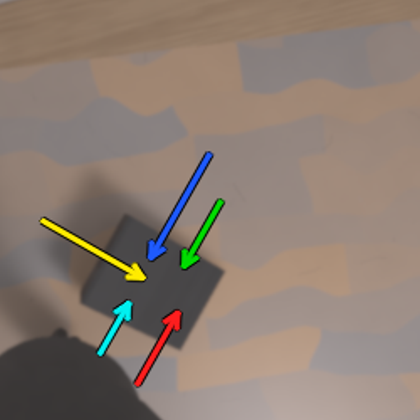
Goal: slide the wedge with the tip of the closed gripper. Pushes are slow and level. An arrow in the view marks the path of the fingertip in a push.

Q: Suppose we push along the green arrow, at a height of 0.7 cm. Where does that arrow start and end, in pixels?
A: From (220, 201) to (184, 266)

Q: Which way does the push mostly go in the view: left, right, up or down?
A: down

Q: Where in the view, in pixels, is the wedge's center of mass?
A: (140, 276)

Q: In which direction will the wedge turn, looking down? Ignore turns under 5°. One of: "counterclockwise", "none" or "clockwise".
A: clockwise
